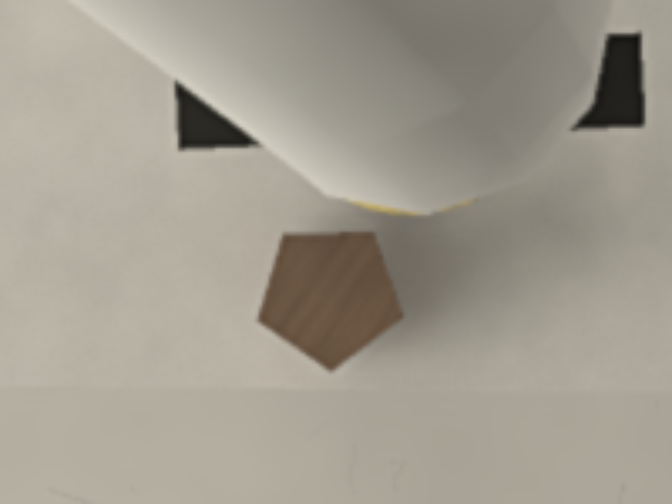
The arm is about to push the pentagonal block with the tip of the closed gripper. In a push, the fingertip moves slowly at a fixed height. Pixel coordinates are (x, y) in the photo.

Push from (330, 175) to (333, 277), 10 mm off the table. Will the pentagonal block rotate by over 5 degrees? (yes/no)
no
